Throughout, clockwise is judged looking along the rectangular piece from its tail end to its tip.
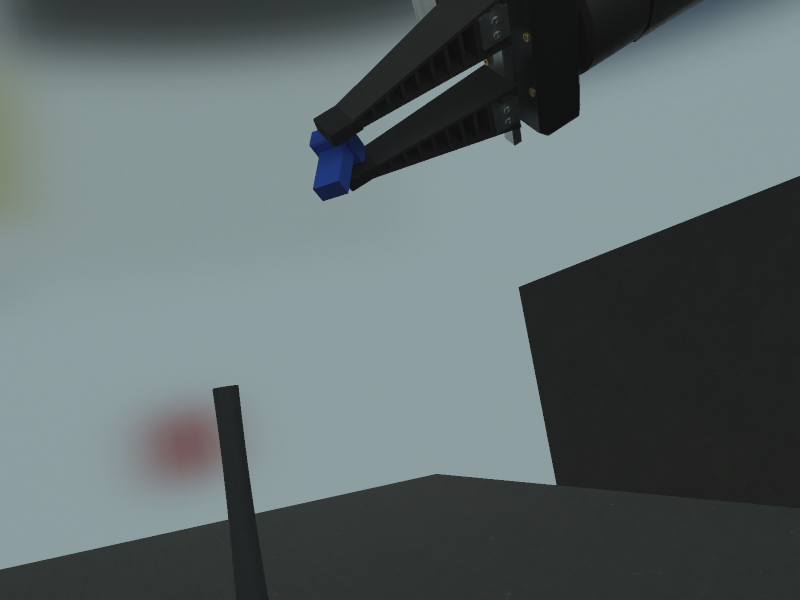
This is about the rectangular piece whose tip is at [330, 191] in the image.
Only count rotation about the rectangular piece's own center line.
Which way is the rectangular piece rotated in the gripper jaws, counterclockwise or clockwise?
clockwise
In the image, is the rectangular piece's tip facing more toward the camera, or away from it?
toward
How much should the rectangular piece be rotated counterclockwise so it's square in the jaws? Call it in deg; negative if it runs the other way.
13
